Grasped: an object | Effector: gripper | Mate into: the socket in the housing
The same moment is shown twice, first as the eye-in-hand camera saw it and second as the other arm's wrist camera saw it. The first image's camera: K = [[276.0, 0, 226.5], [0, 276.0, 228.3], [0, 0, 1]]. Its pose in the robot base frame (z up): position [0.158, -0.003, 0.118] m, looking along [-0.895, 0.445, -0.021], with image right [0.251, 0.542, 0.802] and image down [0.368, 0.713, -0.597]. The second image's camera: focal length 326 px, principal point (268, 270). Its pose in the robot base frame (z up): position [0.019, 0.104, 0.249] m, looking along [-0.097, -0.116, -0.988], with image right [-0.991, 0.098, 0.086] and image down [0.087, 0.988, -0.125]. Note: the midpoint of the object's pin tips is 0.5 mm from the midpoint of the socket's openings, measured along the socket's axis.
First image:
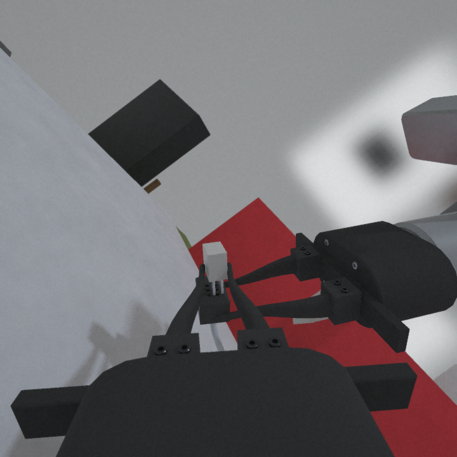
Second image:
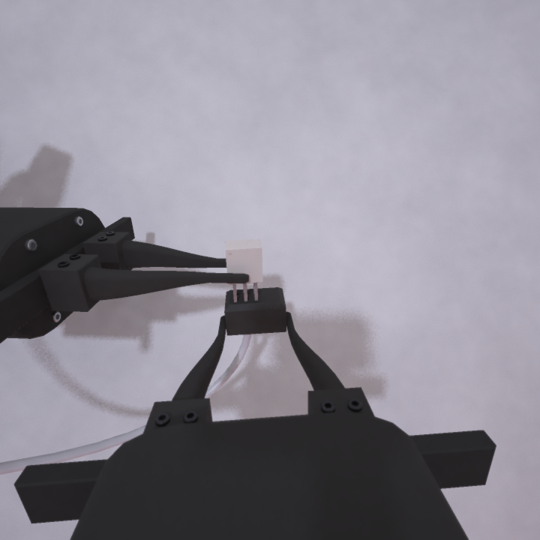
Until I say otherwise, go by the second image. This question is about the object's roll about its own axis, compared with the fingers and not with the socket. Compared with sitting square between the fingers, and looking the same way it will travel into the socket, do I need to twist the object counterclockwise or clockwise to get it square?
clockwise

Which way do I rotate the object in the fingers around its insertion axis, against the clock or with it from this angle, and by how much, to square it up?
With the clock, 11.5°

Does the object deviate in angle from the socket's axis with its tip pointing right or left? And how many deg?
left, 1.4°

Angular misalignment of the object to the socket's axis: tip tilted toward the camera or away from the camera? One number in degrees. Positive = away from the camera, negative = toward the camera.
-2.9

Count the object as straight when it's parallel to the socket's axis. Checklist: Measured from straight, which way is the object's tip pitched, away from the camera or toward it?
The tip is pitched 2.9° toward the camera.

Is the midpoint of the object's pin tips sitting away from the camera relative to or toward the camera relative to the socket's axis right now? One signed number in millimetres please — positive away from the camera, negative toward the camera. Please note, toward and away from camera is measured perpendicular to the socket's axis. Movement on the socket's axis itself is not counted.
-2.6

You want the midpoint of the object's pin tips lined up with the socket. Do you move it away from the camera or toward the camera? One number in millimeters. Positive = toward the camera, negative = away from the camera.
-2.6

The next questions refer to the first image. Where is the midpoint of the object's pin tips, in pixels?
(216, 289)

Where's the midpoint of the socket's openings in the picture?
(212, 289)

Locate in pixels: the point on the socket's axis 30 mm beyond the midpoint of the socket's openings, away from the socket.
(212, 246)

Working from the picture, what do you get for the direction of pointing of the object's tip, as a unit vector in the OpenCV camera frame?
[0.03, 0.93, 0.36]

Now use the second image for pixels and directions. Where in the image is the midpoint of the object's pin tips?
(245, 297)

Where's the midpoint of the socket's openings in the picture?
(246, 295)

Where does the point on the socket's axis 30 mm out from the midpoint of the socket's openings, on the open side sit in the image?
(242, 240)

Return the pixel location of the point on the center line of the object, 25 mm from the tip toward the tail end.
(243, 251)

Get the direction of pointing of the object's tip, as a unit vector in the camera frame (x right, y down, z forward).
[0.01, 0.90, 0.43]

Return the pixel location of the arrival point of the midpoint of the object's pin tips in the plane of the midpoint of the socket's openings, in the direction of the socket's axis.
(245, 298)

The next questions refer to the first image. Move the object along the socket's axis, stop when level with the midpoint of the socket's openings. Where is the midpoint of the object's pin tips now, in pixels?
(216, 289)
